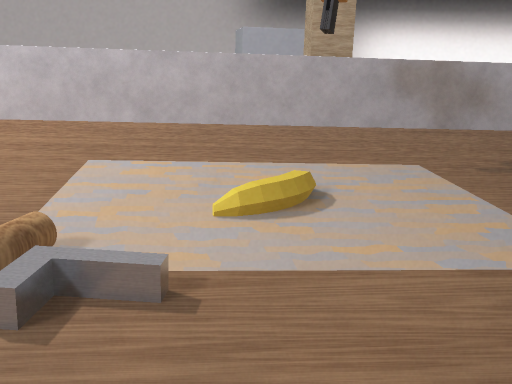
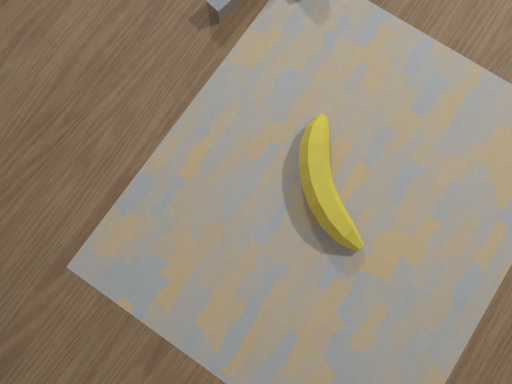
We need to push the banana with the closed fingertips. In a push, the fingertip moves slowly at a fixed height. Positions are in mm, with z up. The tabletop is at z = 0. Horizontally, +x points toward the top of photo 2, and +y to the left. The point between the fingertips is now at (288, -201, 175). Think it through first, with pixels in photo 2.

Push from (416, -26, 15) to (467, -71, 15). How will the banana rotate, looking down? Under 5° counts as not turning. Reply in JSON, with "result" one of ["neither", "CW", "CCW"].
Center of mass: (323, 182)
Path: (286, 244) to (327, 197)
Looking along the push, its line passes 14 mm right of the center of mass.
Pushing on the right turns it counterclockwise.
Answer: {"result": "CCW"}
